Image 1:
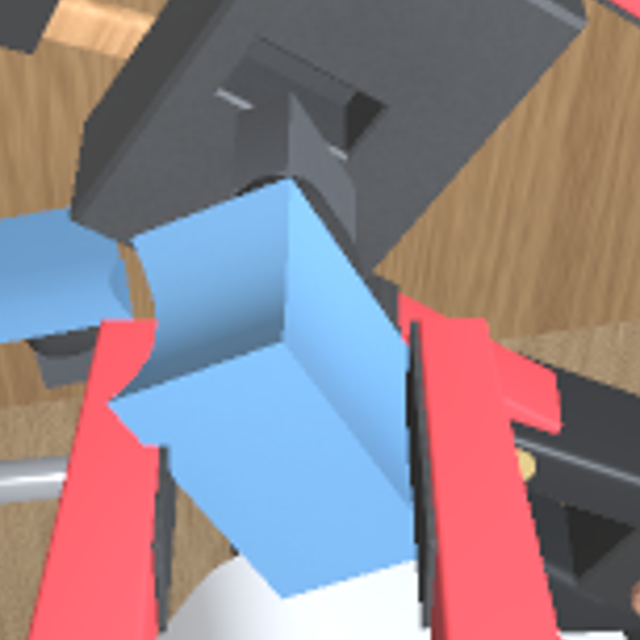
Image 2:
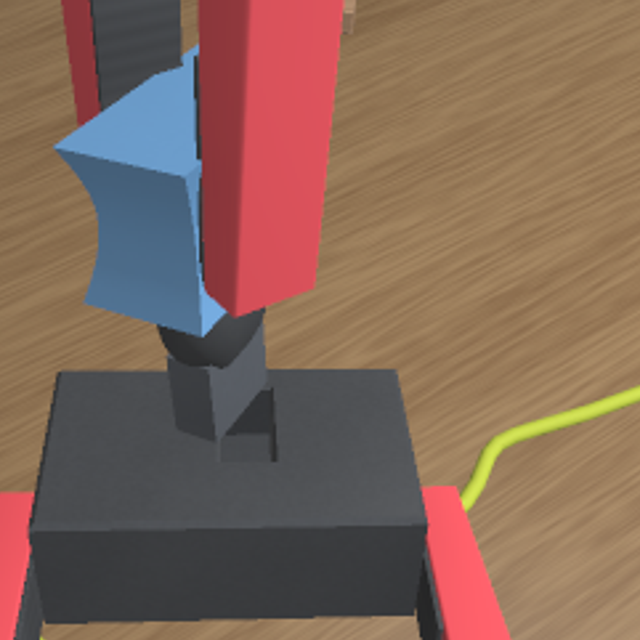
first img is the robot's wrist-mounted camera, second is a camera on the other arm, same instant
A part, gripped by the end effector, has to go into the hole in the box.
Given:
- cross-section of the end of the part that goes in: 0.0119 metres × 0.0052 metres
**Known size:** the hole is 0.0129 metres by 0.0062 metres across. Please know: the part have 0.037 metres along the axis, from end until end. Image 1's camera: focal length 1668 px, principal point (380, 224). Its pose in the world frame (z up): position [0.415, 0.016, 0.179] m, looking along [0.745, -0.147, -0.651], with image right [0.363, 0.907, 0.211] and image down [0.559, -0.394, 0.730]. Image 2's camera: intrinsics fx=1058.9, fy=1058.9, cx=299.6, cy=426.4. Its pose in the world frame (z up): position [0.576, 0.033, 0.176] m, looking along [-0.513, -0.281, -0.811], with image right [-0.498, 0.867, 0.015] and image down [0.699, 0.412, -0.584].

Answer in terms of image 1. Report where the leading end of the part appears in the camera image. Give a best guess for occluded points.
(297, 147)
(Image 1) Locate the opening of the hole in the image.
(303, 100)
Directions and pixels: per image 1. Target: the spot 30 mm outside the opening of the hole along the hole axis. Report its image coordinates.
(305, 335)
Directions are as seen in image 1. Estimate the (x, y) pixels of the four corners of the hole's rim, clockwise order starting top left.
(258, 40), (385, 108), (346, 156), (221, 91)
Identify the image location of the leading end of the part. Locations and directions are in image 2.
(223, 407)
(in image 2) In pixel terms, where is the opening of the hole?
(245, 422)
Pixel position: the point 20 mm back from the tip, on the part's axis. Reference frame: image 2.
(208, 258)
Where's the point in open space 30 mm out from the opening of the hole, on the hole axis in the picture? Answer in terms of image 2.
(246, 192)
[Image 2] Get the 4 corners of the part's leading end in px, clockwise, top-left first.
(228, 373), (265, 384), (217, 443), (179, 431)
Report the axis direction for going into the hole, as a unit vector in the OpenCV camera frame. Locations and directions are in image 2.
[-0.04, 0.76, 0.65]
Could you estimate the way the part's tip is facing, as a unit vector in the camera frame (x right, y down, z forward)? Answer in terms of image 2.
[0.03, 0.75, 0.66]
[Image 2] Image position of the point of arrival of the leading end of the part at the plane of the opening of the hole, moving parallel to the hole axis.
(223, 428)
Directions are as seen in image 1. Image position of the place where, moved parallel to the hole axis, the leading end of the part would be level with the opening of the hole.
(297, 125)
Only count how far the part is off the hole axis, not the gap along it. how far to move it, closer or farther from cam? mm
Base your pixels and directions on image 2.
farther, 1.0 mm
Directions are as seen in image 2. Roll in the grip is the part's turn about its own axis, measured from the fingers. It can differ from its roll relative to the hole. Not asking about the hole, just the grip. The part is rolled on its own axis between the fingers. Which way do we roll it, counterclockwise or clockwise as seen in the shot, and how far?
Clockwise, 28°
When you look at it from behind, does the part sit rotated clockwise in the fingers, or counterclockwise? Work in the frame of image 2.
counterclockwise
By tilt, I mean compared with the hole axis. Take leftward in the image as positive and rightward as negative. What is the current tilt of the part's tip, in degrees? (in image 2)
-4°
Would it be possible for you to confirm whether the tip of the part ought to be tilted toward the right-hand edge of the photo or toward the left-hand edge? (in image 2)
It ought to be tilted toward the left-hand edge.
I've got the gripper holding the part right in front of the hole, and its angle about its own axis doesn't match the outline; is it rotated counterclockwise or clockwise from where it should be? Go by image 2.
It's rotated 30° clockwise from where it should be.
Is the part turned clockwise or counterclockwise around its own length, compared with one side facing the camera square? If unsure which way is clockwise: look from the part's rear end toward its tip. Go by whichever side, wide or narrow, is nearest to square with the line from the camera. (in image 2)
Clockwise
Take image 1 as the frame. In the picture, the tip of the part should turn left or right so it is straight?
left
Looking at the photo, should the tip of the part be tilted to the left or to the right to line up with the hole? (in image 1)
To the left.
